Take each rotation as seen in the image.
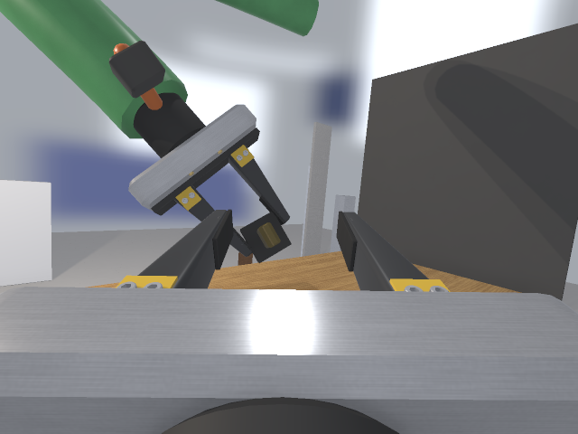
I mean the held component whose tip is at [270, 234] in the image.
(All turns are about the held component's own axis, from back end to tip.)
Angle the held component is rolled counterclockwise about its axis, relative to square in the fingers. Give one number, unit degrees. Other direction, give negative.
-12
